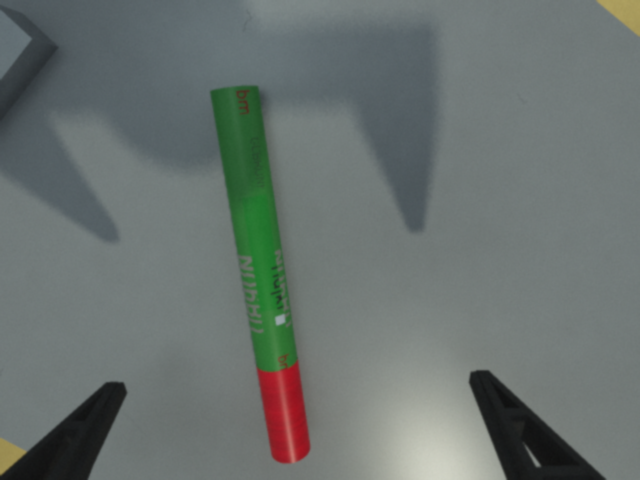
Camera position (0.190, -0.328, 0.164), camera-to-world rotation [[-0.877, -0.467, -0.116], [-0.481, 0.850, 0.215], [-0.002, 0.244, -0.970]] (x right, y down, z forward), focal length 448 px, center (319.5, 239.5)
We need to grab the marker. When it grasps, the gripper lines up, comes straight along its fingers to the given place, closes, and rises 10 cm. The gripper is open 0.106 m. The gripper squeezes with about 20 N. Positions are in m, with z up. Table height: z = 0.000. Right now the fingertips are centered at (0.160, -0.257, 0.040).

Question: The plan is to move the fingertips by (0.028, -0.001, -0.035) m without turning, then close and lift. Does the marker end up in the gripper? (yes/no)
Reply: yes
